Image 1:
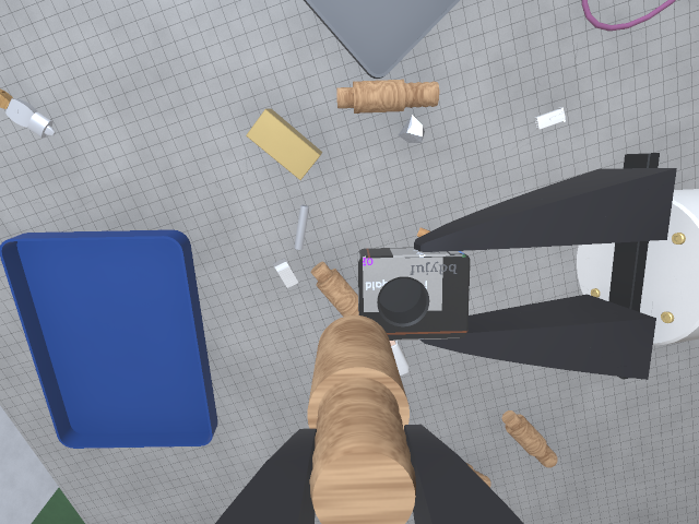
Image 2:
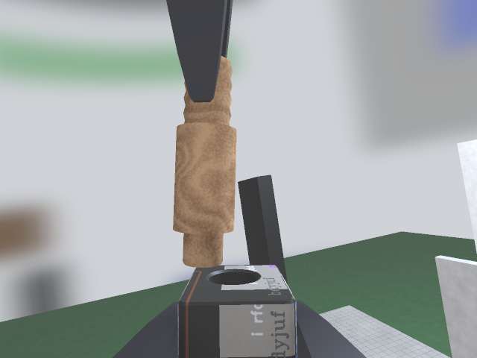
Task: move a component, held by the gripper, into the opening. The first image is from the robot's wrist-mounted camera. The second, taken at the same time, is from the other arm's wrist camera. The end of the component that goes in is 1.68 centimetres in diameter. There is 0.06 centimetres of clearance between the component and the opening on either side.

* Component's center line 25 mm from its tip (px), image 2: (204, 203)
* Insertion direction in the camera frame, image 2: [0.01, 1.00, -0.05]
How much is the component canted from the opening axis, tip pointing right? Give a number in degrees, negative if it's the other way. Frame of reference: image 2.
-2
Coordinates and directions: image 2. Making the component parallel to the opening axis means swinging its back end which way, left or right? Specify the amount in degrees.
Left, 2 deg
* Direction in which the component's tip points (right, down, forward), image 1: [-0.01, -0.17, 0.98]
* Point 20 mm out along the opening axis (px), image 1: (410, 320)
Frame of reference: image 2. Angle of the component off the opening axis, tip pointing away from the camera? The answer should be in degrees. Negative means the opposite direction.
1
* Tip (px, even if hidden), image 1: (353, 336)
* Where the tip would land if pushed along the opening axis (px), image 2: (202, 263)
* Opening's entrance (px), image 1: (403, 302)
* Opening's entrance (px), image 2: (233, 276)
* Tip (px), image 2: (202, 262)
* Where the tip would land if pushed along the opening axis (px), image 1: (353, 336)
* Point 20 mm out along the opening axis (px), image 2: (232, 220)
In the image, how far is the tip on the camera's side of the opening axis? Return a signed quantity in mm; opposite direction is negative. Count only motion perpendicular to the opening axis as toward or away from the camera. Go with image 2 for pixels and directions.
-20
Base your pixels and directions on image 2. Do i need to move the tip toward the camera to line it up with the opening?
Yes
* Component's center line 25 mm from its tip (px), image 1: (355, 363)
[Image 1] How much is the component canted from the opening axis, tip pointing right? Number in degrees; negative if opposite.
-1
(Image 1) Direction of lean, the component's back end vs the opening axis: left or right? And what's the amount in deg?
Right, 1 deg
